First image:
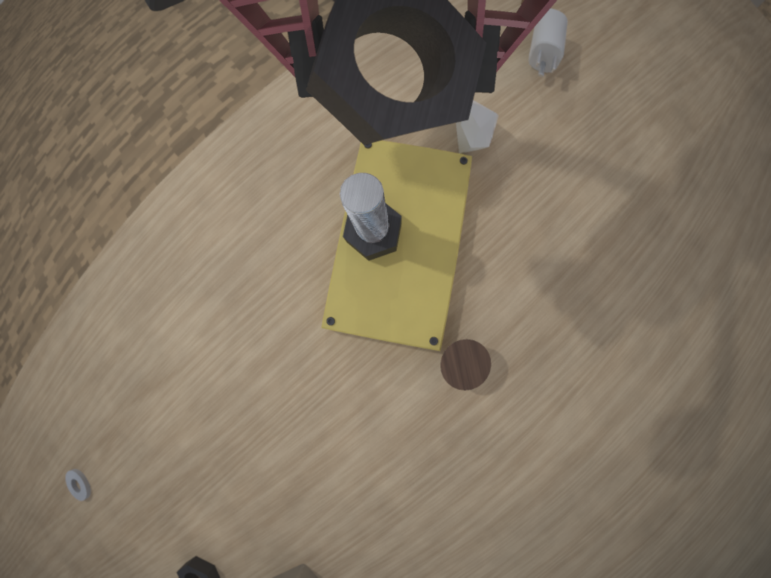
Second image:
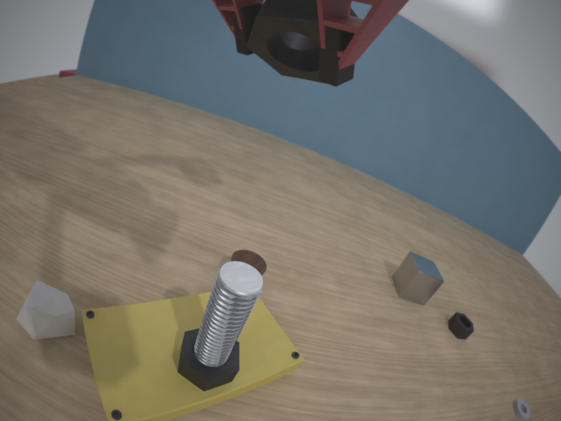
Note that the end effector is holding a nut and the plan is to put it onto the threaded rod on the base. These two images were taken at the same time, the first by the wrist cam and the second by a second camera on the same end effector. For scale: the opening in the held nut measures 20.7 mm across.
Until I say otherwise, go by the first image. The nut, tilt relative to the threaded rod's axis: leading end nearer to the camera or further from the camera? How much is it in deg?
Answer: further, 26 degrees
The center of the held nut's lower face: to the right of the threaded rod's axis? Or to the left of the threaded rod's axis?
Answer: right
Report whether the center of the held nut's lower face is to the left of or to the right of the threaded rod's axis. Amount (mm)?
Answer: right, 13.6 mm
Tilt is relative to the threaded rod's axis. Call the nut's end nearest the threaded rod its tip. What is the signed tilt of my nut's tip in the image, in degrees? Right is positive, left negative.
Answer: -14°
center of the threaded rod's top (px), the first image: (361, 192)
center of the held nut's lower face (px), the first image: (382, 72)
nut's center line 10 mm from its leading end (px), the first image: (395, 61)
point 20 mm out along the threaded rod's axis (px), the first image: (355, 175)
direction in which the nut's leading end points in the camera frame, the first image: [-0.28, -0.29, 0.91]
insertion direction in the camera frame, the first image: [0.05, 0.08, 1.00]
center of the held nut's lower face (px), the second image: (296, 52)
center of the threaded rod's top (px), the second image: (241, 276)
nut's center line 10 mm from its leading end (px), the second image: (306, 31)
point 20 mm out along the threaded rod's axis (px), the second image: (257, 238)
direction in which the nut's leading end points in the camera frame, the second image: [-0.34, 0.94, -0.05]
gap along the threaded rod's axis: 83.9 mm
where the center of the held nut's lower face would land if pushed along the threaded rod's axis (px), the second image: (220, 255)
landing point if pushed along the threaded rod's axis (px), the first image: (392, 189)
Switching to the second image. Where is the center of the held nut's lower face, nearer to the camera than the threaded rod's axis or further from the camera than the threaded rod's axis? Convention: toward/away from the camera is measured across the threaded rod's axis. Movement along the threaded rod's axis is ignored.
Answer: further
